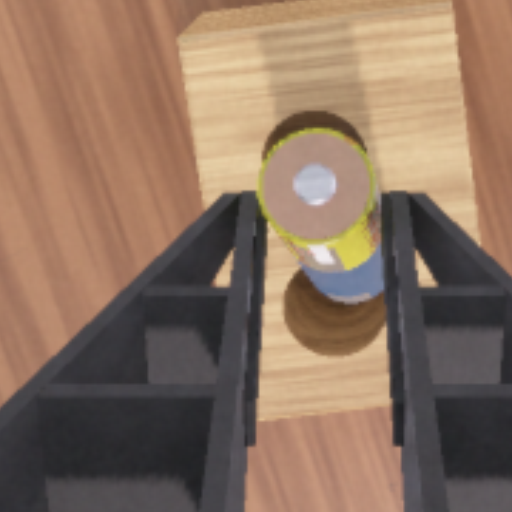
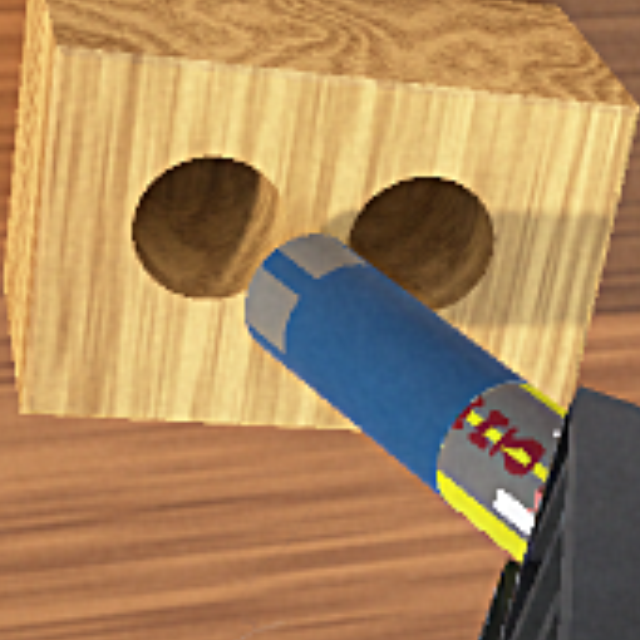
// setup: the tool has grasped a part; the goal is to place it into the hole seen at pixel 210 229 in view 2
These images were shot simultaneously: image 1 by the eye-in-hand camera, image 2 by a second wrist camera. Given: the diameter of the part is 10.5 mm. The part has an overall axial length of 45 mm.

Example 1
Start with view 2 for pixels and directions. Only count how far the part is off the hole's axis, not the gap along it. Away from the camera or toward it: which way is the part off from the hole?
away
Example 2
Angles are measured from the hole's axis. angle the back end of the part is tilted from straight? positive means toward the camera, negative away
-10.6°
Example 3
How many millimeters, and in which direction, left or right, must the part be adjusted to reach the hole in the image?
4.8 mm, left
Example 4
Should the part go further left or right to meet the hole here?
left
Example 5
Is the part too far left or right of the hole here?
right
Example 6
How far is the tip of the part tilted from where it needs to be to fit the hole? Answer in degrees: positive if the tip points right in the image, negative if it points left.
-20.9°
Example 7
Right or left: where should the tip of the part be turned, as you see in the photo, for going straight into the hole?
right
